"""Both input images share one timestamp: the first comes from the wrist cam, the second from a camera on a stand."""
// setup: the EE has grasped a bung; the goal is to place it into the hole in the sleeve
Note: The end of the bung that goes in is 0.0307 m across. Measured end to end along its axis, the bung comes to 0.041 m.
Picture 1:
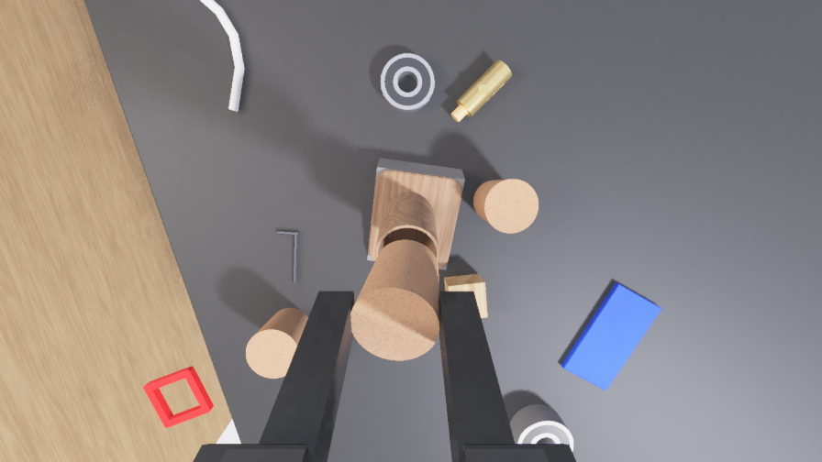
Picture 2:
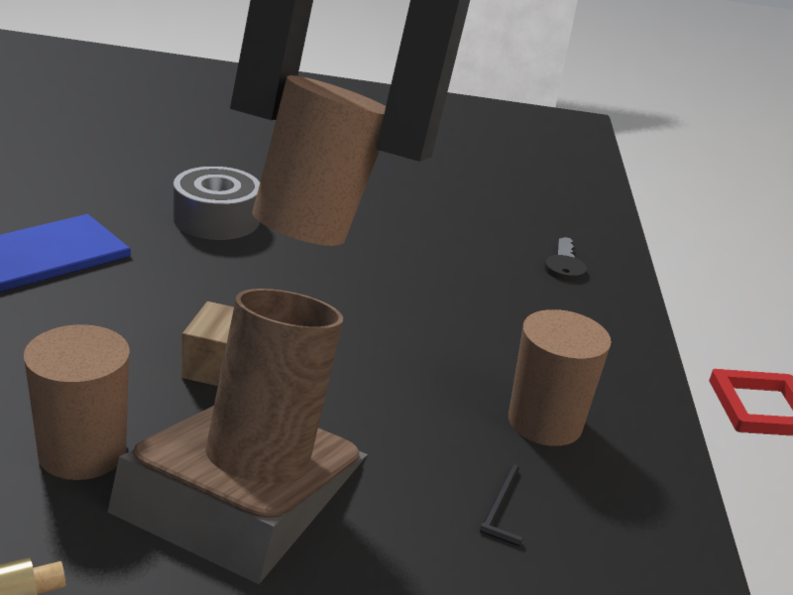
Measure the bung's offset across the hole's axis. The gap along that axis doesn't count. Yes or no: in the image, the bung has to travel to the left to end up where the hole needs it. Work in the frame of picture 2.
No

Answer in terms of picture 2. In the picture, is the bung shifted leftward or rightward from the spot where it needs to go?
It's shifted leftward.

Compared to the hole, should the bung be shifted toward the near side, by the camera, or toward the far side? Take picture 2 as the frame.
Toward the far side, 7.9 mm.

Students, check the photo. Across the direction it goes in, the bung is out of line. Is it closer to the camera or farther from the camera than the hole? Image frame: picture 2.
Closer

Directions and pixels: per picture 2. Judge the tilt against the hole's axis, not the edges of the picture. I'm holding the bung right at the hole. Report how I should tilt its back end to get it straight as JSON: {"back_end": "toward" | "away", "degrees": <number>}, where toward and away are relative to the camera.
{"back_end": "away", "degrees": 2}

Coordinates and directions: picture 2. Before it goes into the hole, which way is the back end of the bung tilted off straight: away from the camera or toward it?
The back end is tilted 2° toward the camera.

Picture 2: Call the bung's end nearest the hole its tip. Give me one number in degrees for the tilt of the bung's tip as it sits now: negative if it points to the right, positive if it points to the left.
+6°

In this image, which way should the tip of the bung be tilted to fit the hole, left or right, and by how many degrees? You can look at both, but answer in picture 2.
Right, 6 degrees

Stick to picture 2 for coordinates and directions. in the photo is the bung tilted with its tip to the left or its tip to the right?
left
